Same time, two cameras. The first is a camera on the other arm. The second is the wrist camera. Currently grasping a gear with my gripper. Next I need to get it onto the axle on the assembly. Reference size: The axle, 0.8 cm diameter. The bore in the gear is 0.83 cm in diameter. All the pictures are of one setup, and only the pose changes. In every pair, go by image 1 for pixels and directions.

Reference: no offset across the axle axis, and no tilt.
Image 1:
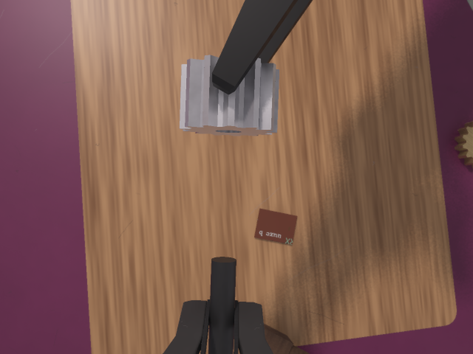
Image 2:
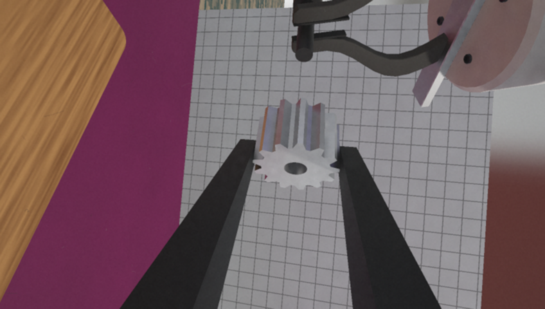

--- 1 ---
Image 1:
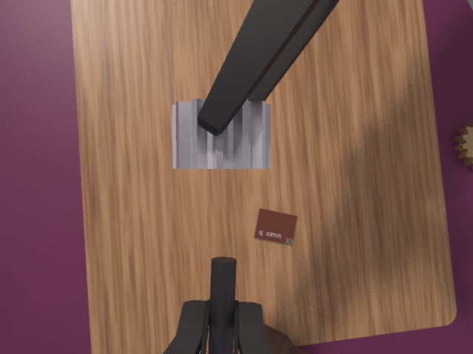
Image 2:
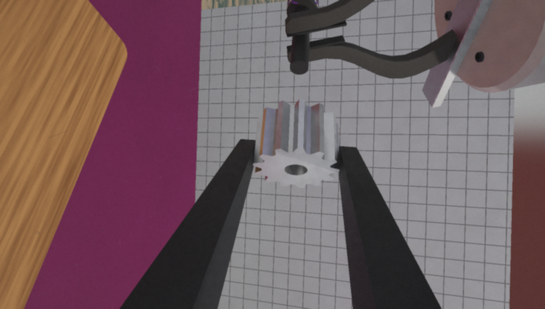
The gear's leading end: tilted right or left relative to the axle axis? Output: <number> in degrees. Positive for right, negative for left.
2.3
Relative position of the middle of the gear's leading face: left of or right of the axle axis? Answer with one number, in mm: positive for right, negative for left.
-1.6
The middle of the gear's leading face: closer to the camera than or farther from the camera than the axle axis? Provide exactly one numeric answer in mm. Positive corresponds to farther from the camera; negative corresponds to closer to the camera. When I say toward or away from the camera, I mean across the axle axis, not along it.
-0.5
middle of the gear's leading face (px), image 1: (222, 168)

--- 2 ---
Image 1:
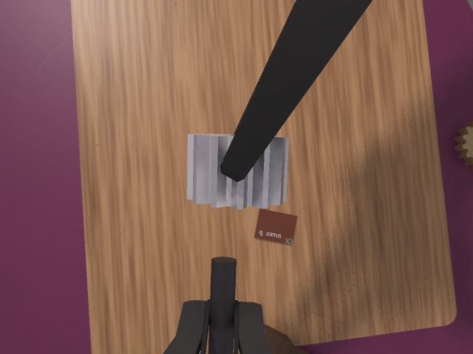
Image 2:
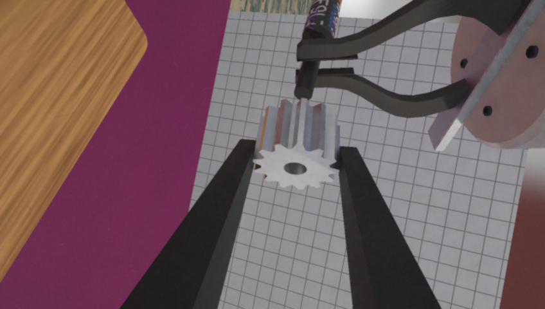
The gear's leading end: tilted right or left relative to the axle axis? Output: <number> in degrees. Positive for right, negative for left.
0.4
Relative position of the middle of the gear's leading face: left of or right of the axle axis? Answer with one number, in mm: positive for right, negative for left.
3.2
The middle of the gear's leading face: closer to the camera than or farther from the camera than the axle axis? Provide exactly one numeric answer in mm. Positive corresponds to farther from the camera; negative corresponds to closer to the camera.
-2.1
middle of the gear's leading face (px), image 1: (236, 198)

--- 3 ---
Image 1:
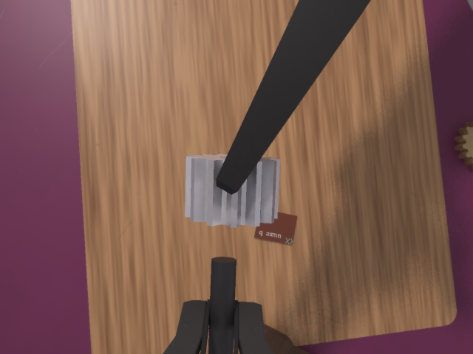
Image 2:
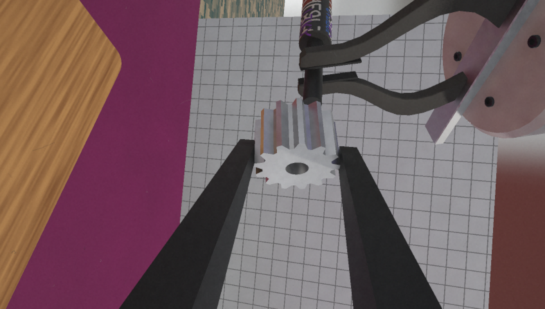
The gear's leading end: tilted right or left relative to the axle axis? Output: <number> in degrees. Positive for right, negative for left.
0.2
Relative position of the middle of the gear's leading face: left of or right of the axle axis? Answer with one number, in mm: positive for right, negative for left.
1.9
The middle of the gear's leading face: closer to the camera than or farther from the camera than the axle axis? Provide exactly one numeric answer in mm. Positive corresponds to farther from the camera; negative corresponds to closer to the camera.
6.3
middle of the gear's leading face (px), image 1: (231, 215)

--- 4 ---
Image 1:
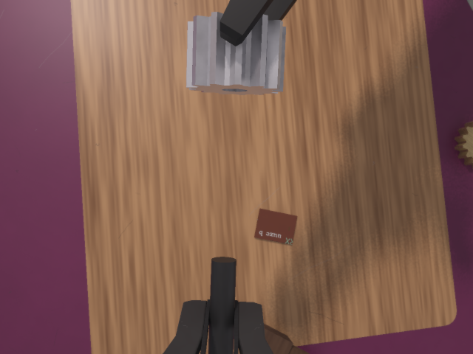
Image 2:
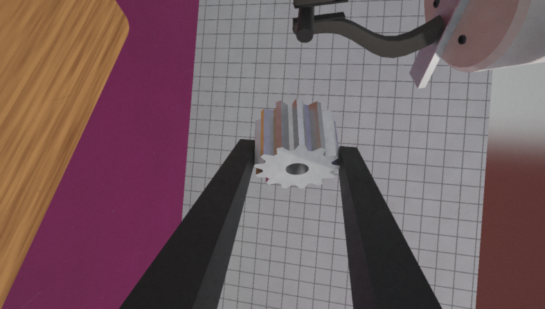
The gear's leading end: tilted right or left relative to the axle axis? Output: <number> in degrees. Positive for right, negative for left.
0.1
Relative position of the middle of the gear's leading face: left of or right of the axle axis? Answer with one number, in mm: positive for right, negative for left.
1.5
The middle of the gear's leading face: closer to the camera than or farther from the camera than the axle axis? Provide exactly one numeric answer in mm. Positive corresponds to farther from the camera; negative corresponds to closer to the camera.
1.3
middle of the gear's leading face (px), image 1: (234, 90)

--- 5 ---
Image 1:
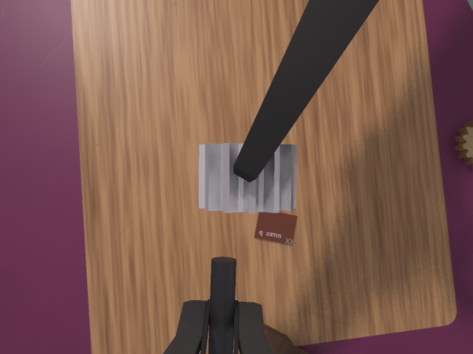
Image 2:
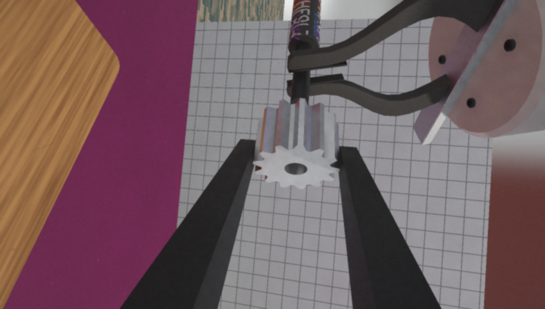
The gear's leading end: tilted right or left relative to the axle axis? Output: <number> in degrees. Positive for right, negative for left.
1.6
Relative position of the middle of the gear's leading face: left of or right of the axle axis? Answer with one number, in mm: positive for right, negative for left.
6.7
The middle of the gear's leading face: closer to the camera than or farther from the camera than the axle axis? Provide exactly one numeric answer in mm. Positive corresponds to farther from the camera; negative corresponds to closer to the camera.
0.0
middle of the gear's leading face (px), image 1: (246, 207)
